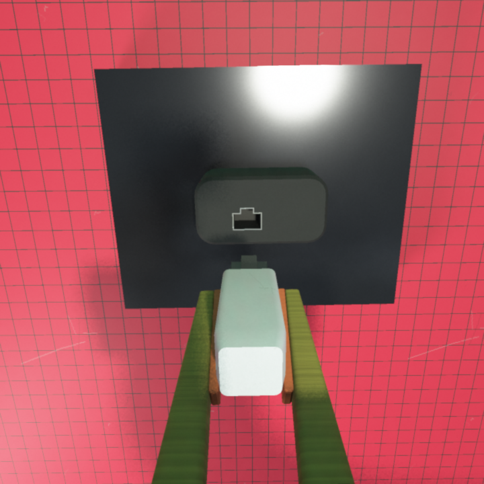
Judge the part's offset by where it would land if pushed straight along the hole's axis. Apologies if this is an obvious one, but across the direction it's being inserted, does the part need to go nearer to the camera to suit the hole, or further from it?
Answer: nearer

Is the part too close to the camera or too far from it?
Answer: Too far
